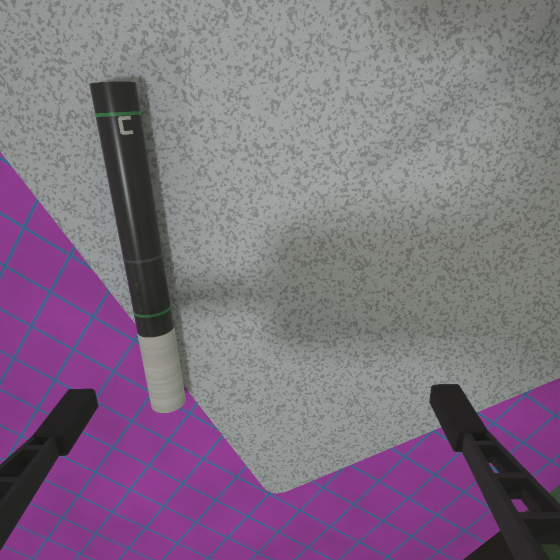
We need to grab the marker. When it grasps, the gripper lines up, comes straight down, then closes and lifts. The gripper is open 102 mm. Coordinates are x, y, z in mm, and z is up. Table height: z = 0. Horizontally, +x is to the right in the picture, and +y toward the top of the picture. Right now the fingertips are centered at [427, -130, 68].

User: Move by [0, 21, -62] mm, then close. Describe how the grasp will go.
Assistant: A finger hits the marker on the way in.
